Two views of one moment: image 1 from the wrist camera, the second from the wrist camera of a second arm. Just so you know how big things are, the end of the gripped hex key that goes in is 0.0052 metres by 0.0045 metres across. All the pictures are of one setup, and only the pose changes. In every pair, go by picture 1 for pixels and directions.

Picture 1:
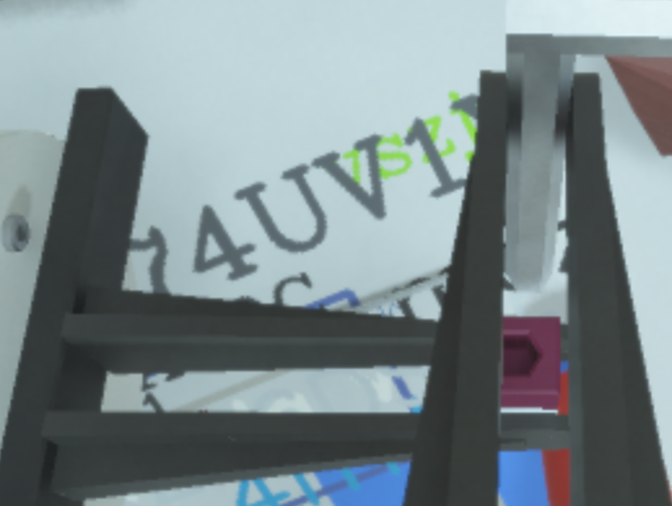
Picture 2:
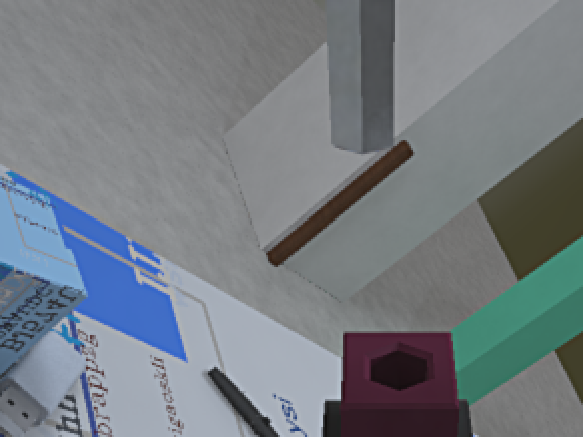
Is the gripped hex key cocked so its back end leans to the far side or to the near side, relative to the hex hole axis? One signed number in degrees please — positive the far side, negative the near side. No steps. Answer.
0
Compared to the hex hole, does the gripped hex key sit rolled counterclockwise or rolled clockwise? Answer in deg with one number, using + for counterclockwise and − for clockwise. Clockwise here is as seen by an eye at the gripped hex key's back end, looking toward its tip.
0
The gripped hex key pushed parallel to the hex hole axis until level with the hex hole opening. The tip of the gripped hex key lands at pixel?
(525, 331)
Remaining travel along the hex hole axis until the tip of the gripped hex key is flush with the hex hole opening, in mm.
20 mm

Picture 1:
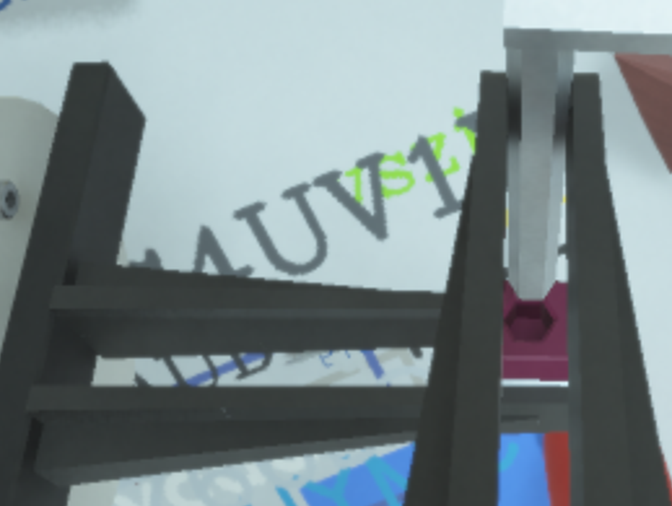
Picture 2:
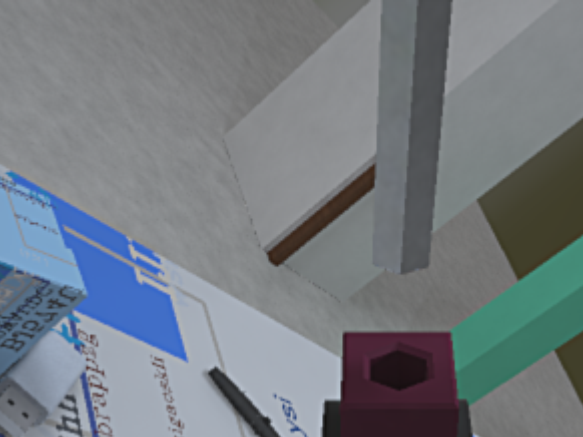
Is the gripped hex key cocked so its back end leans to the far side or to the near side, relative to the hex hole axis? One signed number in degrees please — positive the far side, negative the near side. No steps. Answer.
-2
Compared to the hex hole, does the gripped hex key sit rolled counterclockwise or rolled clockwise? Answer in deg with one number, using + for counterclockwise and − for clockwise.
-2
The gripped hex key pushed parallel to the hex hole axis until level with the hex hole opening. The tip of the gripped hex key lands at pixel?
(529, 318)
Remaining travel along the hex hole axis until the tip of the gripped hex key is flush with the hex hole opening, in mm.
11 mm
